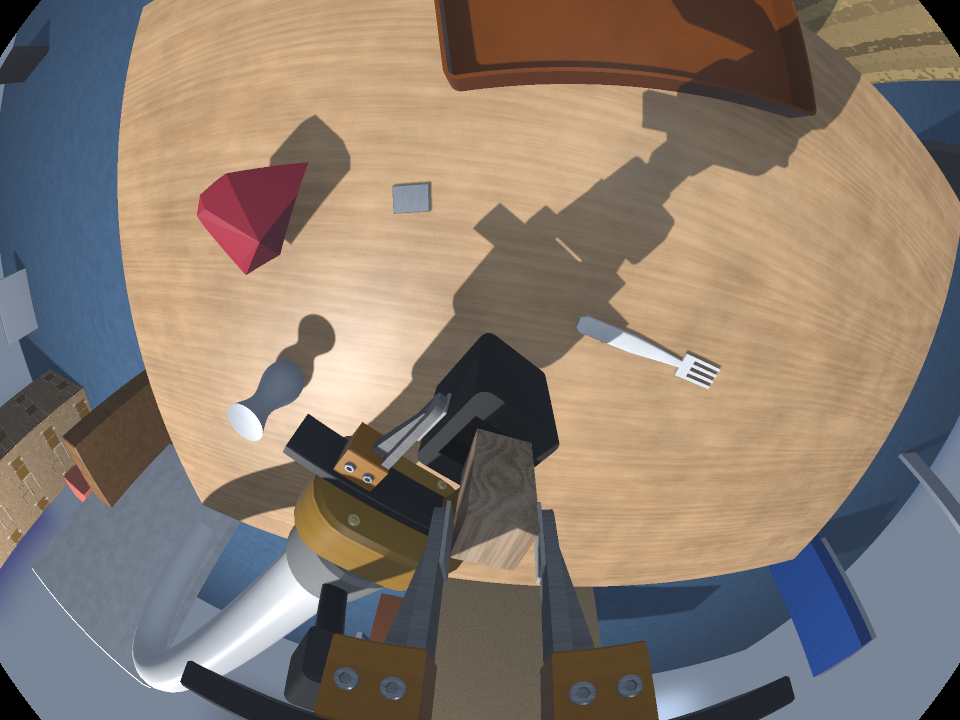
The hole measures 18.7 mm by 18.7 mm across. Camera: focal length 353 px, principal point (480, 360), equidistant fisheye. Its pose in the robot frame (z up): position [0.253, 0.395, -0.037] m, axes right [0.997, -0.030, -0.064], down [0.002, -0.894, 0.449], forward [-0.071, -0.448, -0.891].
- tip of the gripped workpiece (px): (496, 457)
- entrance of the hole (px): (481, 450)
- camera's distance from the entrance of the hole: 10.9 cm
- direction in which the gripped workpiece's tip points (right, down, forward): [0.06, -0.38, 0.92]
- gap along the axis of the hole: 3 mm
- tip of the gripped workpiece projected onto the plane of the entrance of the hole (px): (496, 450)
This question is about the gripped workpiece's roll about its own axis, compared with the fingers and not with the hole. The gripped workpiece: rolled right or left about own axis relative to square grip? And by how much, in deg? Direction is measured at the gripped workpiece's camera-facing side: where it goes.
right, 17 degrees
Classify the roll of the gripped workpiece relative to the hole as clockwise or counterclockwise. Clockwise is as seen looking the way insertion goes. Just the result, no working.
counterclockwise
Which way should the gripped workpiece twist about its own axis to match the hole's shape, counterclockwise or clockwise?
clockwise
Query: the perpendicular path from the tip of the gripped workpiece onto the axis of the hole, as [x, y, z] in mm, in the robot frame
[-4.6, -0.1, 0.1]
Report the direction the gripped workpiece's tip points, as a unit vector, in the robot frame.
[-0.01, -0.08, -1.00]
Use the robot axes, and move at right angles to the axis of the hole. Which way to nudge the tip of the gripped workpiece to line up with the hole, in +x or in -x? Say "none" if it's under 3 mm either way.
-x
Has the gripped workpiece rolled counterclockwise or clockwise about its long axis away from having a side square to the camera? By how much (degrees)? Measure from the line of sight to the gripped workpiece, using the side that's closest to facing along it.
clockwise, 16 degrees
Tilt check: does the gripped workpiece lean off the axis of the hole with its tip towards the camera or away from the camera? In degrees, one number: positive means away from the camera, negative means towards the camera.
6
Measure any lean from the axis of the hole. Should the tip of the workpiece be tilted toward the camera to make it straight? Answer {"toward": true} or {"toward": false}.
{"toward": true}
